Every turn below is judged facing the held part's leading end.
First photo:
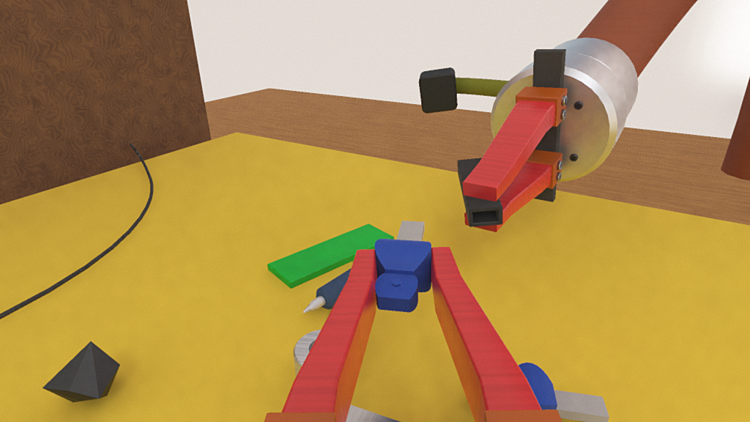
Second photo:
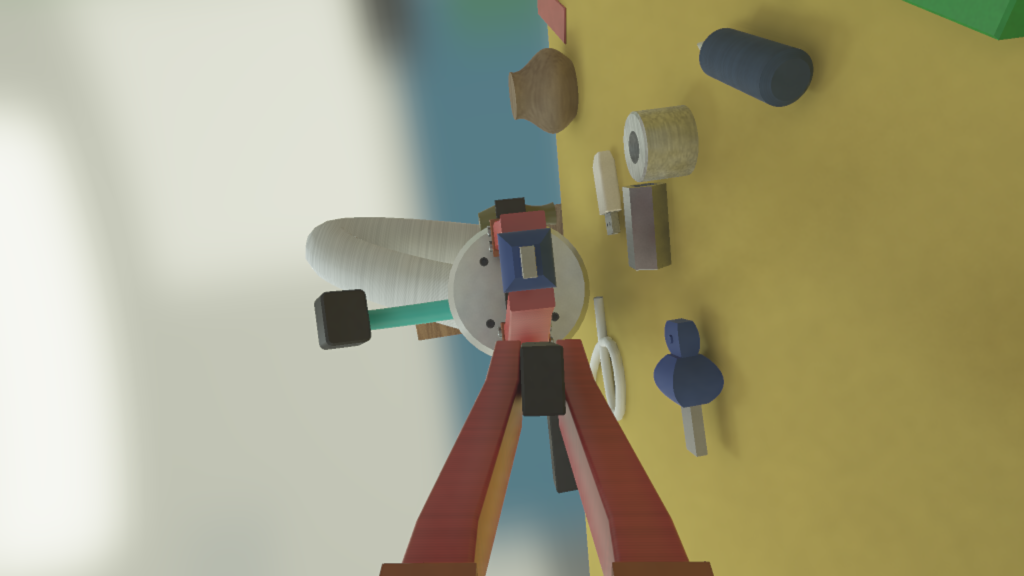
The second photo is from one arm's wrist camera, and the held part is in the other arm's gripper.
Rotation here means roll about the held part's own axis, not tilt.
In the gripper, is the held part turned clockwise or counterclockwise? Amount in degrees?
0°
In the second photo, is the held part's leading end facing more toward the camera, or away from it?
Toward
